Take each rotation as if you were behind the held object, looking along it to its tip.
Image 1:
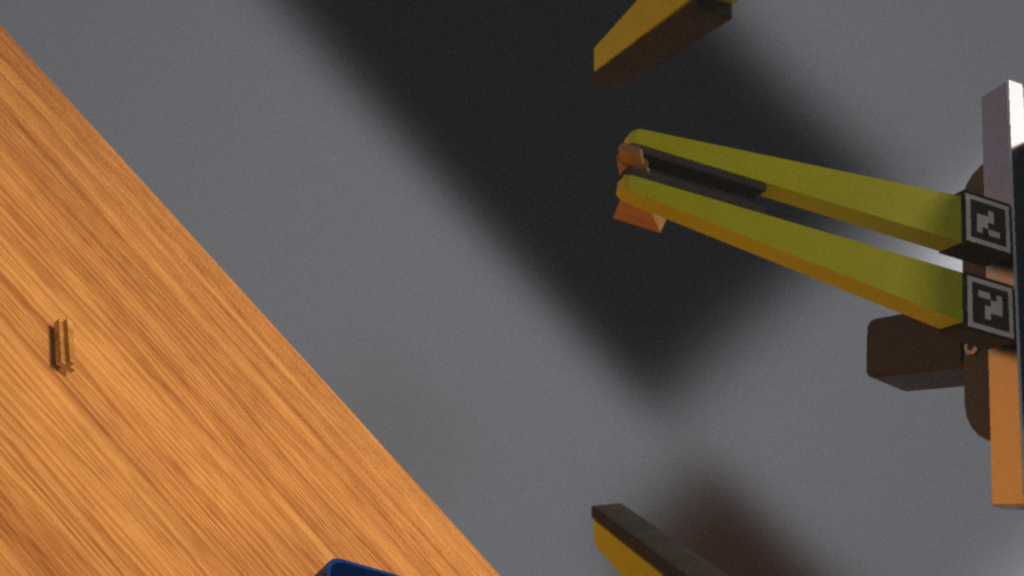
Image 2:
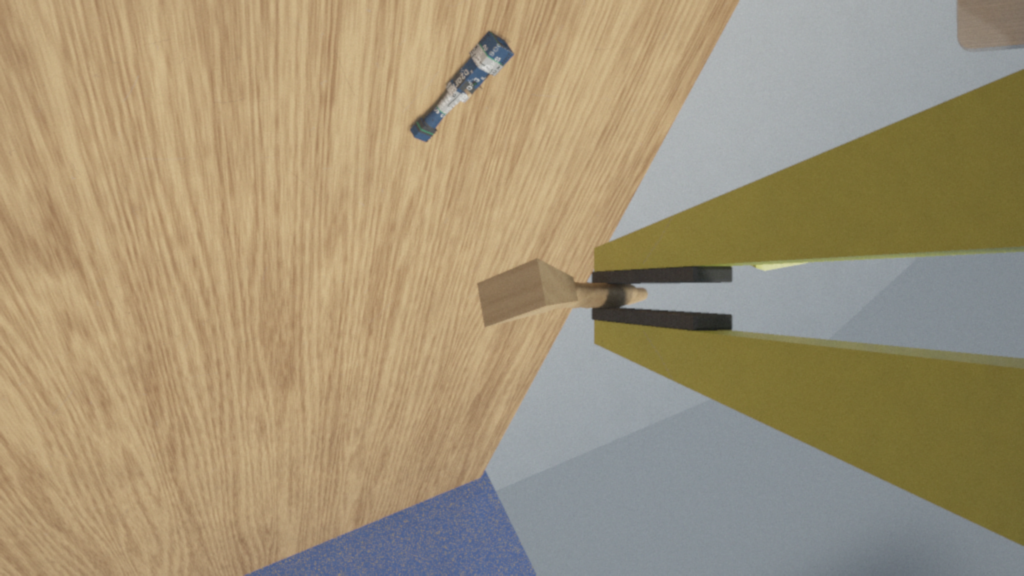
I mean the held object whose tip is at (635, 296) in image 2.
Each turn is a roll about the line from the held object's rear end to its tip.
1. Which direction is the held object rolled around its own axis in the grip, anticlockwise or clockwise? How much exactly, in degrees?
anticlockwise, 16°
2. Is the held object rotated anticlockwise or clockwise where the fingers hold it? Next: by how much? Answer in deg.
anticlockwise, 16°
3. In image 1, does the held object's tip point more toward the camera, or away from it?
toward
